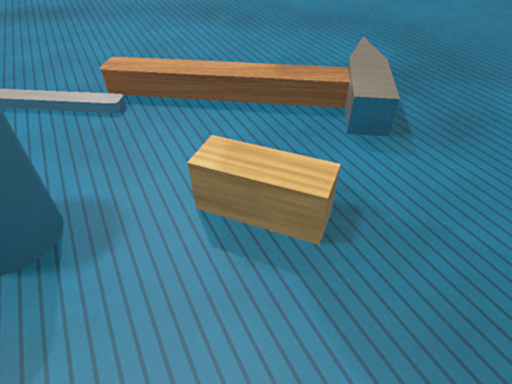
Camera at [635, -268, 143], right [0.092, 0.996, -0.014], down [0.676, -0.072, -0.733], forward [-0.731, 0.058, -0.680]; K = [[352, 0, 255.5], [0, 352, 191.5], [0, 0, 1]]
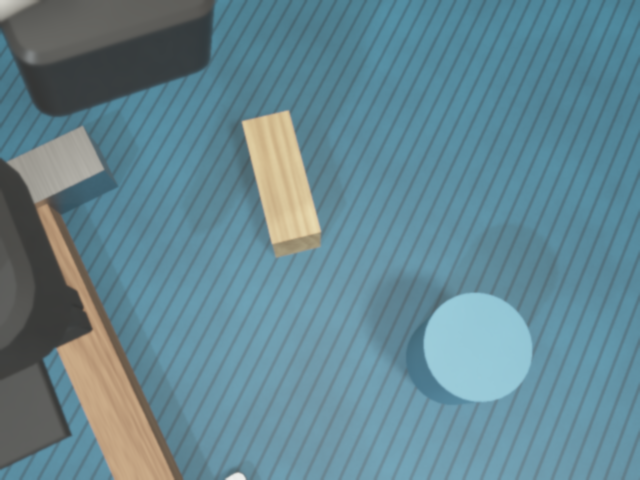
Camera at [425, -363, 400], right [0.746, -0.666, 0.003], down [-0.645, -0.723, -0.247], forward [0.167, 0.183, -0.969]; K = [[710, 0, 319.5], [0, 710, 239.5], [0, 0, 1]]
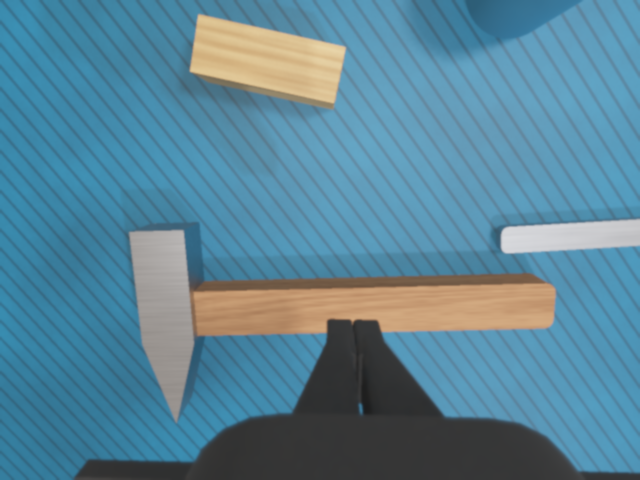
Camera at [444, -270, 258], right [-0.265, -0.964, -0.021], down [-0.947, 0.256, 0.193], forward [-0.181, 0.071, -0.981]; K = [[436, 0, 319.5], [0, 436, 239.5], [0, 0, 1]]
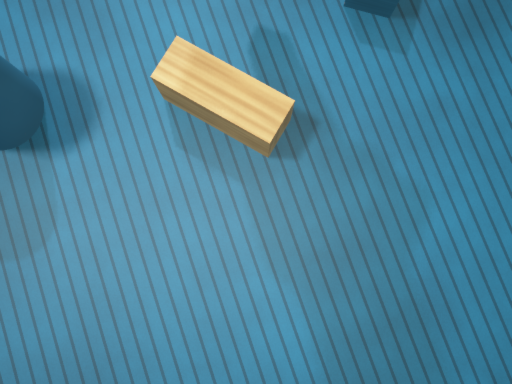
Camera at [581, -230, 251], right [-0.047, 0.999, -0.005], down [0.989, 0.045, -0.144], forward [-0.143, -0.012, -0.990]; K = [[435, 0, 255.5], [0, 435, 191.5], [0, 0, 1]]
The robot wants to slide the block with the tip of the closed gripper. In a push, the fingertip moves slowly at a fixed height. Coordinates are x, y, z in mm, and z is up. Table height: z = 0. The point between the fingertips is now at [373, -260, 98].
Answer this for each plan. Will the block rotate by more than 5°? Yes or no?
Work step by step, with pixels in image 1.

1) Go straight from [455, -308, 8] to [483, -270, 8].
Center of mass: [263, 187]
Path: [169, 161] to [231, 186]
The line of the push goes through the center of mass.
That leaves almost no lever to turn it.
Answer: No
